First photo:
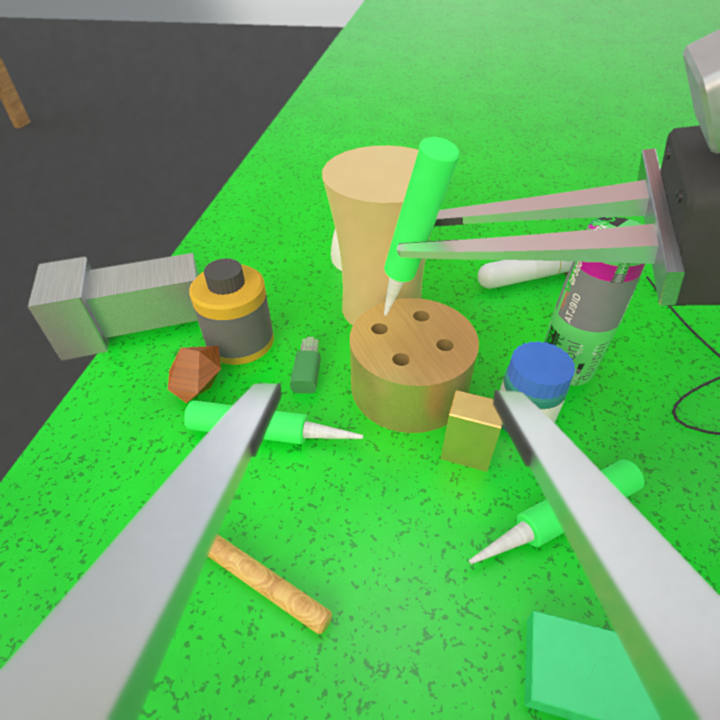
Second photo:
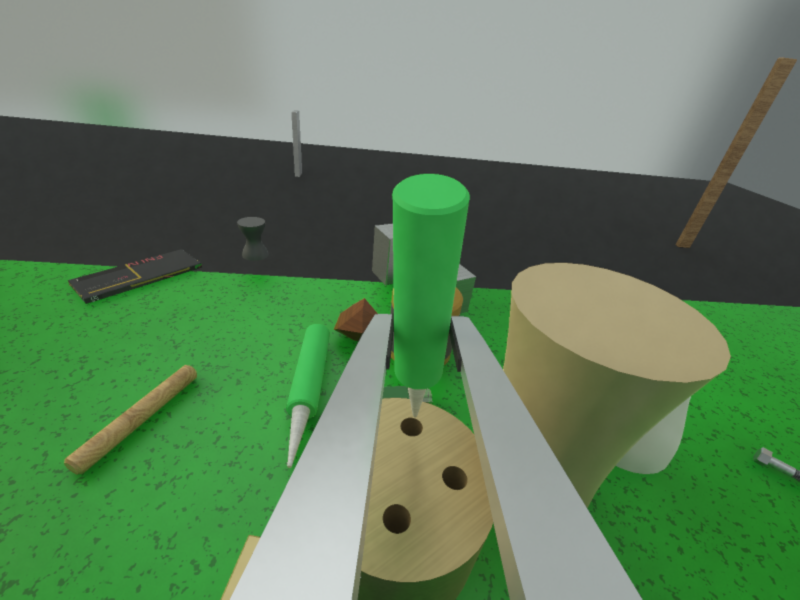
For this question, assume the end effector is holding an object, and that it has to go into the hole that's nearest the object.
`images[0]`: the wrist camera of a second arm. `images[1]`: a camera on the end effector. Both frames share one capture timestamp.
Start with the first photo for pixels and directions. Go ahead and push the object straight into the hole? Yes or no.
No. Tilt the object's rear end 11° left and 7° farther from the camera, pivoting on its bottom. Shift the object 0.0035 m left. Then push it straight in.
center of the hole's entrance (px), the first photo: [379, 328]
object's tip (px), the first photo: [385, 314]
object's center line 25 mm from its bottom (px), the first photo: [394, 286]
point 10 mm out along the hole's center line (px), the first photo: [379, 316]
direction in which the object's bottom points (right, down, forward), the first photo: [-0.18, 0.58, 0.79]
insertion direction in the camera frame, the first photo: [0.01, 0.69, 0.72]
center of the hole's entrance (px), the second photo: [411, 426]
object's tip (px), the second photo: [415, 415]
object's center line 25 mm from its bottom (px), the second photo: [417, 385]
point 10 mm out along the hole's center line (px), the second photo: [413, 413]
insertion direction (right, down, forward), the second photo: [-0.10, 0.83, 0.55]
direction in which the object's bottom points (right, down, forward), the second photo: [-0.01, 0.70, 0.71]
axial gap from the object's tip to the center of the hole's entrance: 0.0127 m
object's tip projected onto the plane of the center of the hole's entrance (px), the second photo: [411, 433]
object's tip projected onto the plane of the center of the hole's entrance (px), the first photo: [384, 329]
